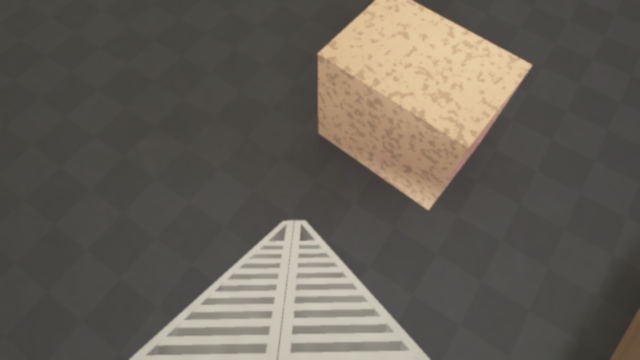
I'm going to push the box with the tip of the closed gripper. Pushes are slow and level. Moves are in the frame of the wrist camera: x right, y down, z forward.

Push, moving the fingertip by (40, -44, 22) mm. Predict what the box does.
It slides along with almost no turn.

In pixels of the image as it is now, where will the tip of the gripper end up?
(395, 115)
